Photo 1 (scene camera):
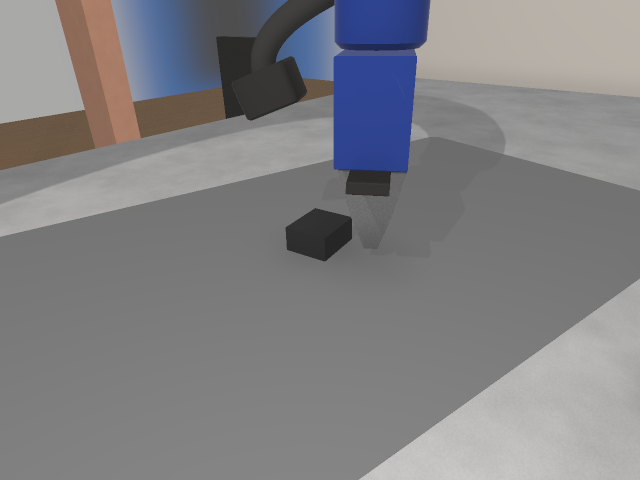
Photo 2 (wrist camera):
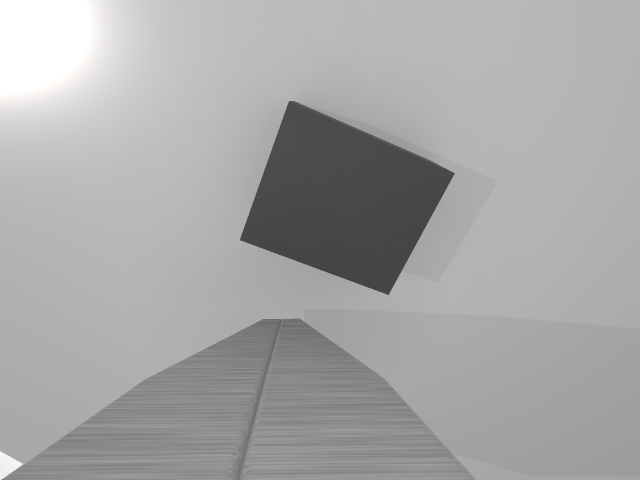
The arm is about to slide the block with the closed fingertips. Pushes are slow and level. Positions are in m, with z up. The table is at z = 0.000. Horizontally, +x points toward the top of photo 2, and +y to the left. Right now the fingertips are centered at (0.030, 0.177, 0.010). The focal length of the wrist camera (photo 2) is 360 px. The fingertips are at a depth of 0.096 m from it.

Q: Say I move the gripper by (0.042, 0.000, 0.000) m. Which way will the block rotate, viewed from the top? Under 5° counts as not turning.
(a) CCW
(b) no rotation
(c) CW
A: c
